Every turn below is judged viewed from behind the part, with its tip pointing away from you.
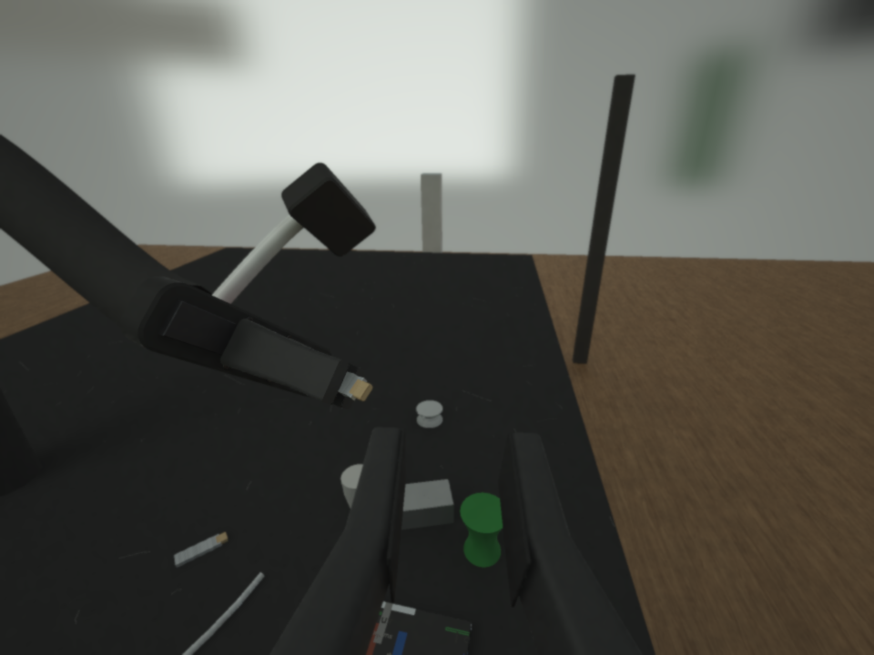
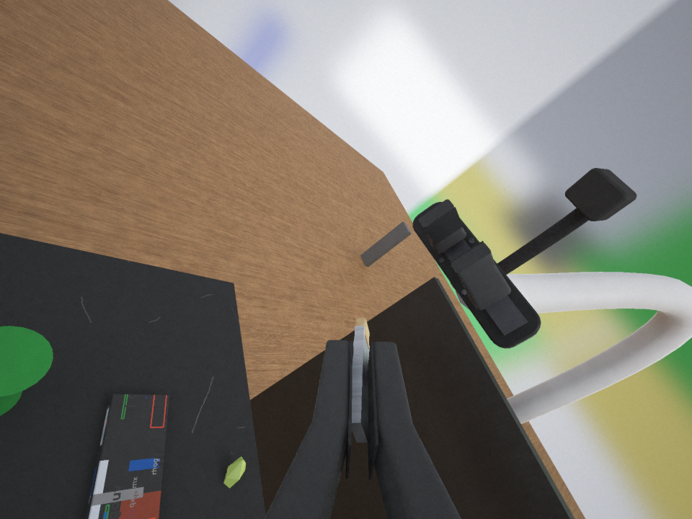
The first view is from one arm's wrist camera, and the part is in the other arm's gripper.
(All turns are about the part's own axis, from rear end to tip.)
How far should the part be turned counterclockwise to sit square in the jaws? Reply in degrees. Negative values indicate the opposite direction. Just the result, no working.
-14
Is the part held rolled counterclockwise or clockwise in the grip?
counterclockwise
